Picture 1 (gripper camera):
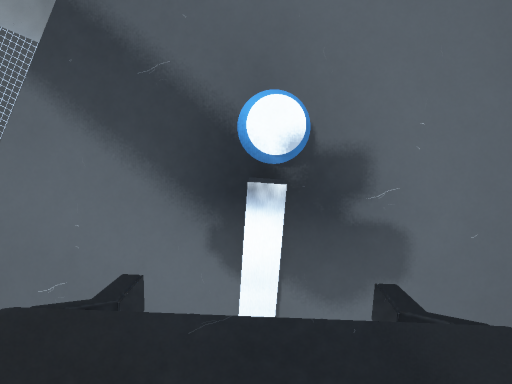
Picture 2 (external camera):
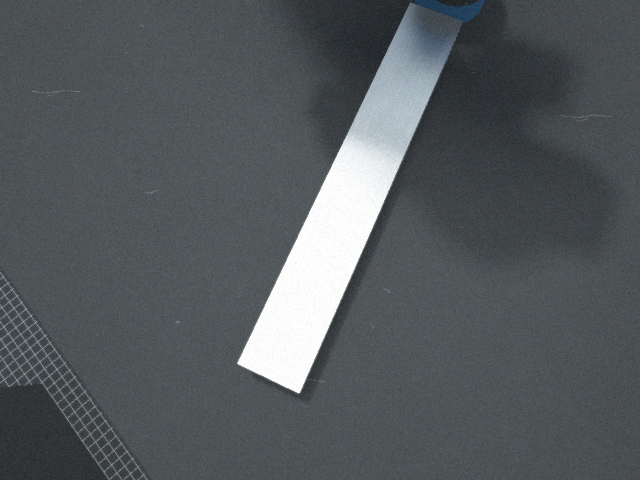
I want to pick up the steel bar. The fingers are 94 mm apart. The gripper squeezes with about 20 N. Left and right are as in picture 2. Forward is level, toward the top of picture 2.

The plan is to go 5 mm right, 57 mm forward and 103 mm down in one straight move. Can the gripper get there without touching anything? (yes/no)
no
